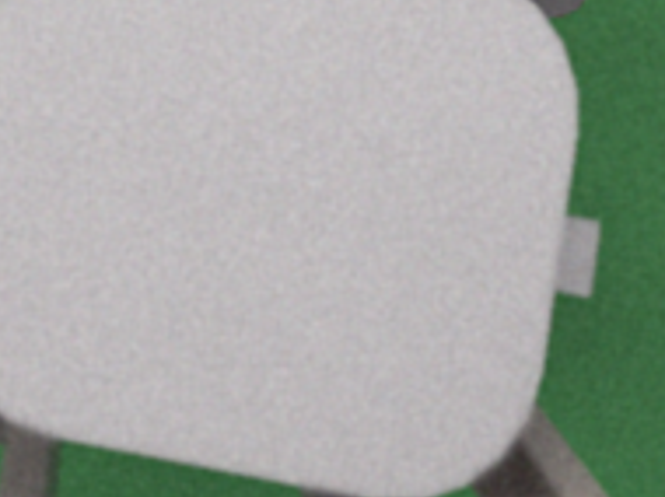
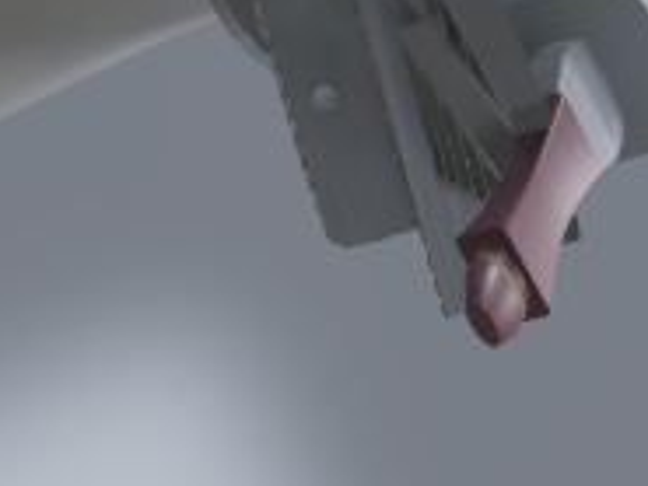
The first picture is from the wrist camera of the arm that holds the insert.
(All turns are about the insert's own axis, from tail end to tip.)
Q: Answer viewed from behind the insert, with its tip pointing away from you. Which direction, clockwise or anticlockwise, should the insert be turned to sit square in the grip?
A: anticlockwise

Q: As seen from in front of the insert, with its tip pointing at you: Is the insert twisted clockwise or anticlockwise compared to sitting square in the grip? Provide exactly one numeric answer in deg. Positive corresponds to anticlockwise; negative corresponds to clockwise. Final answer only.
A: 11
